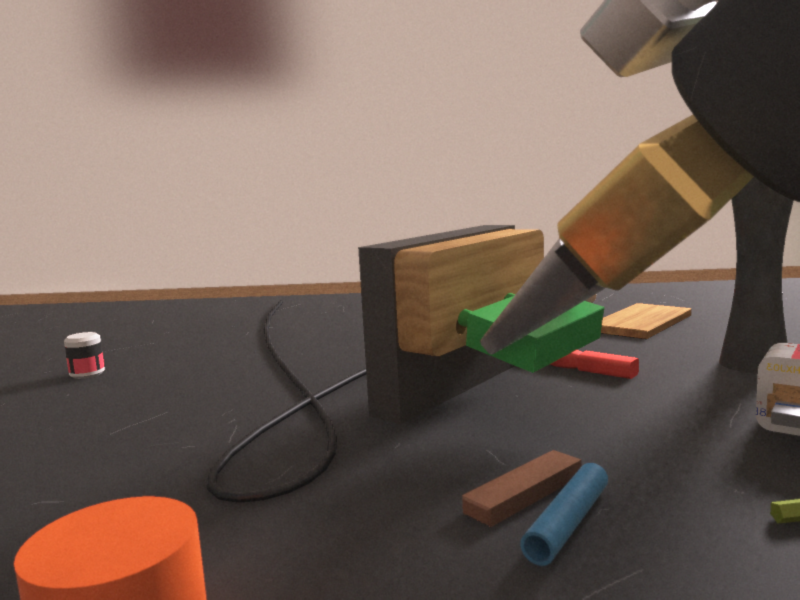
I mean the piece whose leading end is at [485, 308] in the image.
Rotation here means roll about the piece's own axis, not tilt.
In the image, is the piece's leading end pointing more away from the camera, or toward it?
away

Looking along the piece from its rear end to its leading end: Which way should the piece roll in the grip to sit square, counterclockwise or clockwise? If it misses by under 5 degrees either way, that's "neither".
counterclockwise
